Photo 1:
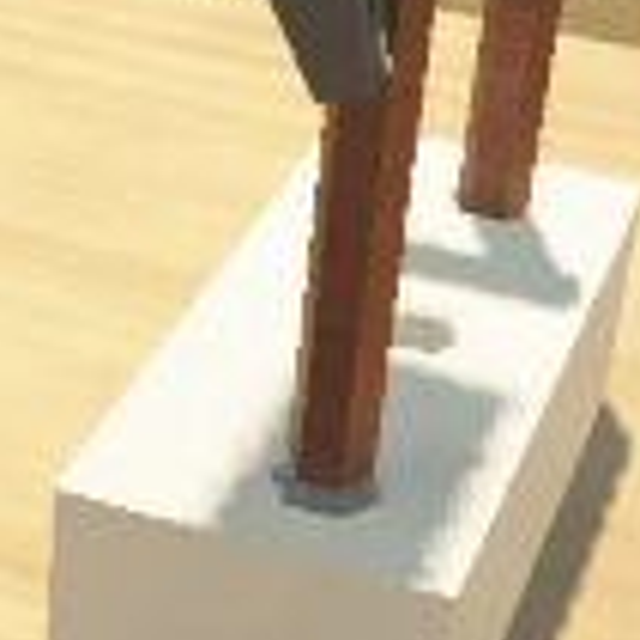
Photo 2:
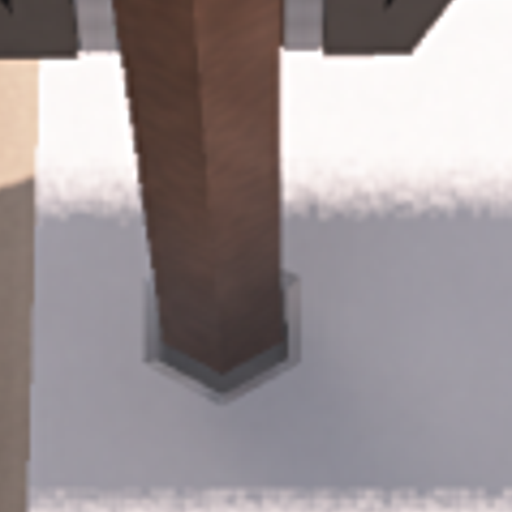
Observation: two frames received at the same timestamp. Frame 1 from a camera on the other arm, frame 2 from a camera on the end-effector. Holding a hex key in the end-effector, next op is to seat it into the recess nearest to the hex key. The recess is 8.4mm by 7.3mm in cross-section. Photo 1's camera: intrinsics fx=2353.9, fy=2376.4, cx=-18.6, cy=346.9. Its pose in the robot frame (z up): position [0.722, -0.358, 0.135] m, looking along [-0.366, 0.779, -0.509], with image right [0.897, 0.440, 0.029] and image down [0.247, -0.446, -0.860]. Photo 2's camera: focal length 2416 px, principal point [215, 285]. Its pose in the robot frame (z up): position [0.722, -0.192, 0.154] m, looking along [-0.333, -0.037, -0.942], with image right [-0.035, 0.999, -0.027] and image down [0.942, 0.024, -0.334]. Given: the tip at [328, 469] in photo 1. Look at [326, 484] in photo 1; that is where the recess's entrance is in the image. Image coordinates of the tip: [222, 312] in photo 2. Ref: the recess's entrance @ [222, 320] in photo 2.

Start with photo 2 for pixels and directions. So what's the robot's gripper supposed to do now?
It's lined up and straight, so guide it straight in.
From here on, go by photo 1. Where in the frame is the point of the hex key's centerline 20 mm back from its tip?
[354, 257]
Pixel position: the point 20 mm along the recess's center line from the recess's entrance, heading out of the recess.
[352, 273]
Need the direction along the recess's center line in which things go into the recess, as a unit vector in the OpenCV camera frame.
[-0.03, 0.86, 0.51]
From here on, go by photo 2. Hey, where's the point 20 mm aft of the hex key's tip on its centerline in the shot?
[213, 176]
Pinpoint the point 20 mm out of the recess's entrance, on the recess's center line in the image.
[212, 188]
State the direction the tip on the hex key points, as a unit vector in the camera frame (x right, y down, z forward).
[0.03, 0.34, 0.94]
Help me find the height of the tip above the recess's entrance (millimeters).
1.5
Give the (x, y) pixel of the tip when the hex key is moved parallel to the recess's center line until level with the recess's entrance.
[223, 320]
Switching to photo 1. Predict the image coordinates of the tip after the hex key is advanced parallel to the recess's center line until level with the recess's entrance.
[327, 484]
